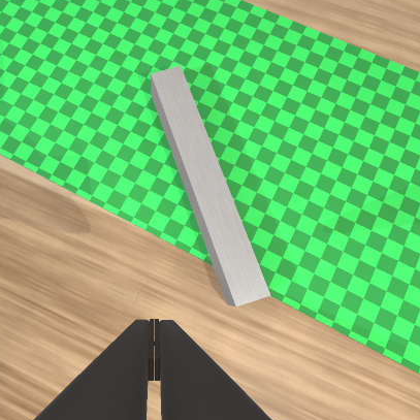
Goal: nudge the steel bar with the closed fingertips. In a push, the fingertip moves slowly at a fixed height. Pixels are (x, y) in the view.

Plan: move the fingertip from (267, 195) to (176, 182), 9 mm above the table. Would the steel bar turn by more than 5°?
Yes
